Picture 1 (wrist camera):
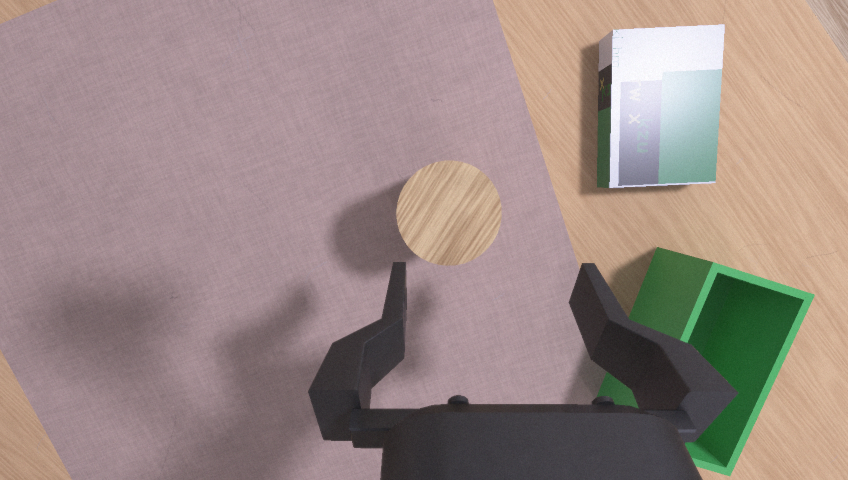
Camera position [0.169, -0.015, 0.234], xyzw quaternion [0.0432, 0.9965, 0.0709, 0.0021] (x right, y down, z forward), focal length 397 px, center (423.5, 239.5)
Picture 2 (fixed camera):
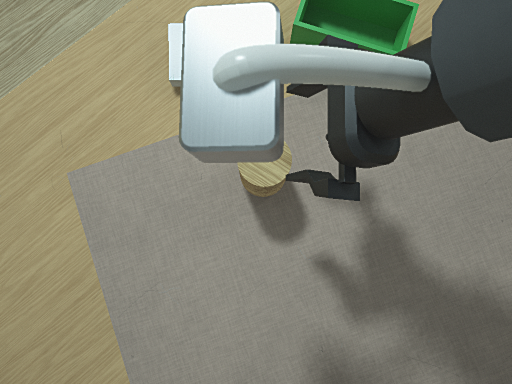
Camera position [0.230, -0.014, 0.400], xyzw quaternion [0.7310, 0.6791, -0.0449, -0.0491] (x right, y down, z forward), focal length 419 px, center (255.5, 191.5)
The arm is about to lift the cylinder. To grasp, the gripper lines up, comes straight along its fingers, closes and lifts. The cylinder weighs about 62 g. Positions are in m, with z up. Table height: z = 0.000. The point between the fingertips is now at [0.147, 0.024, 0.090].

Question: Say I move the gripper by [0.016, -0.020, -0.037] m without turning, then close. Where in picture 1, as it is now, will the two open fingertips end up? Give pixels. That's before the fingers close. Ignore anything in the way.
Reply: [371, 224] and [508, 225]

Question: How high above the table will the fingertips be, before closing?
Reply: 0.053 m

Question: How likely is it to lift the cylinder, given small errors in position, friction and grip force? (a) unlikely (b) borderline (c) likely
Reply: c

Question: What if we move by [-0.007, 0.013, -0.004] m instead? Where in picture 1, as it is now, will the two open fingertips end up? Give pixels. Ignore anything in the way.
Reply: [427, 310] and [588, 311]

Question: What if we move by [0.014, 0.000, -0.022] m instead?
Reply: [377, 273] and [523, 274]

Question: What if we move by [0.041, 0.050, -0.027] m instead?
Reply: [330, 381] and [467, 382]

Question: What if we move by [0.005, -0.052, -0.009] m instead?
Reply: [381, 144] and [548, 145]

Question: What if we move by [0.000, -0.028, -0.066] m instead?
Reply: [406, 201] and [526, 201]

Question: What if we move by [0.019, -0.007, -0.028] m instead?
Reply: [364, 256] and [506, 256]
